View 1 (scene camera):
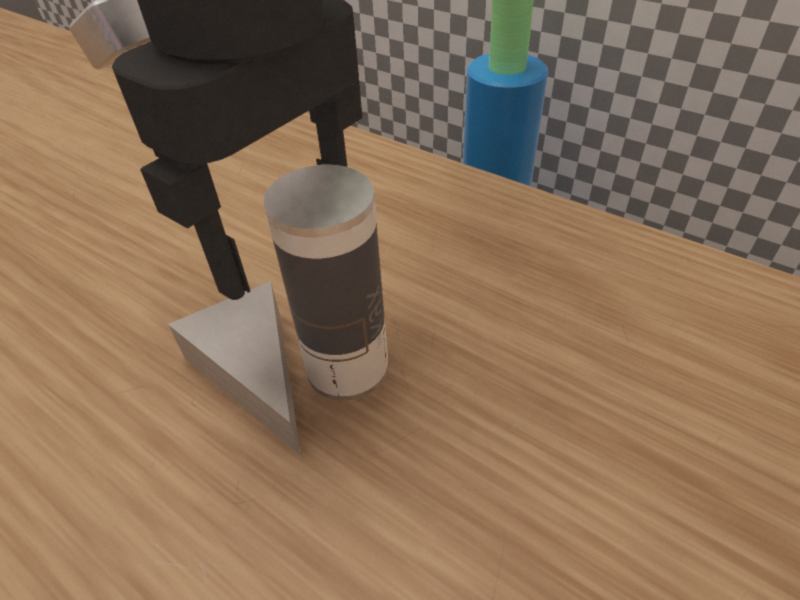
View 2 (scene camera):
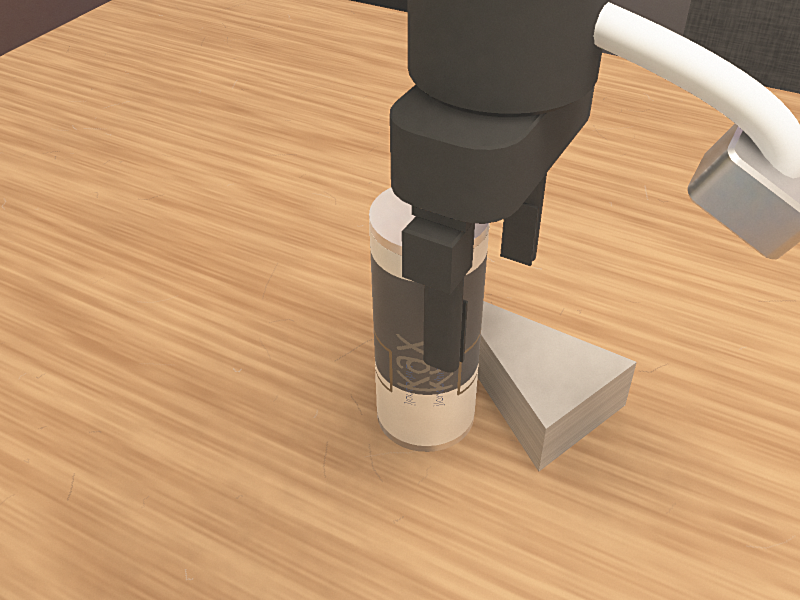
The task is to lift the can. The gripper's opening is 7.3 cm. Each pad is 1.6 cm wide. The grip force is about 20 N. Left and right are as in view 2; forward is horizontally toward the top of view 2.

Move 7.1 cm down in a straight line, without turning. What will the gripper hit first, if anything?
The can
